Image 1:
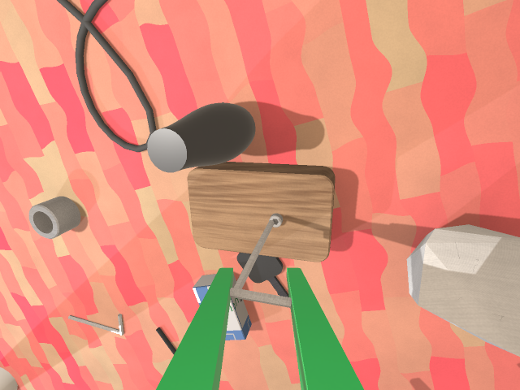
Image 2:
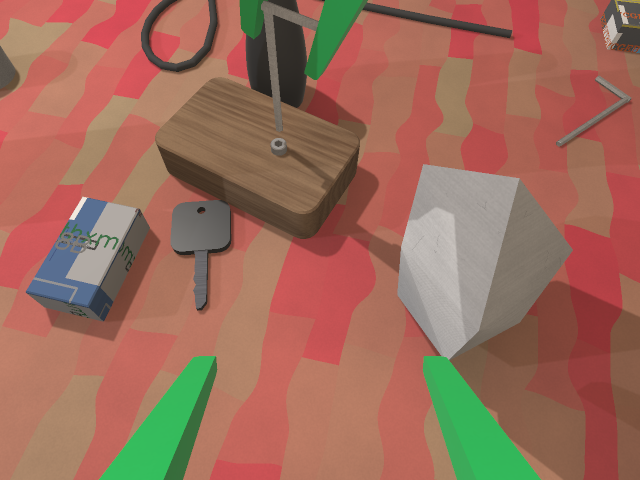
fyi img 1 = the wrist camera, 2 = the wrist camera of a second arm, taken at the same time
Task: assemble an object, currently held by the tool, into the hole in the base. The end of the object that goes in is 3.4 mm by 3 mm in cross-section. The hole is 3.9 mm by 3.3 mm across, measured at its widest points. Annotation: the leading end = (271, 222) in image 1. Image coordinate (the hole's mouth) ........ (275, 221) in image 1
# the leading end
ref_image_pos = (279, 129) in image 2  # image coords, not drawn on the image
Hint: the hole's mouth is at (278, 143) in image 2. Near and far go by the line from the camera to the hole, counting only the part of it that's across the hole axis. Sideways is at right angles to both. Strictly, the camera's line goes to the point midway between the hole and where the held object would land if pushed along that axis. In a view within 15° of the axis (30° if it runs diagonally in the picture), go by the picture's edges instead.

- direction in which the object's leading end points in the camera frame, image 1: [0.26, -0.35, 0.90]
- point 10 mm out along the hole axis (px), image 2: (277, 128)
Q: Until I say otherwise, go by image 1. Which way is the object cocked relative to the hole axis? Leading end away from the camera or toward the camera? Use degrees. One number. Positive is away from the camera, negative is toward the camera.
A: -1
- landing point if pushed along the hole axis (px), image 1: (274, 217)
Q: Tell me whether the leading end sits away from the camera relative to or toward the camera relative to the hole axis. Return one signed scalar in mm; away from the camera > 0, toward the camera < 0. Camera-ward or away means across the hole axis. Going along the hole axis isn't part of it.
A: -2.0
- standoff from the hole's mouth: 6.6 mm
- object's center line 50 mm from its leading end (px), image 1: (243, 276)
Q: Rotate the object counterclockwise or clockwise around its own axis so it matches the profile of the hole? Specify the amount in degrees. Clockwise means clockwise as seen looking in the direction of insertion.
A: Can't tell exactly from this view: probably between 4° clockwise and 34° counterclockwise. A closer look or another angle would help.
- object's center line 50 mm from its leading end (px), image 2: (270, 33)
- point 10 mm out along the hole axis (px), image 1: (271, 229)
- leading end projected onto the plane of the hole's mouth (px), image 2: (280, 139)
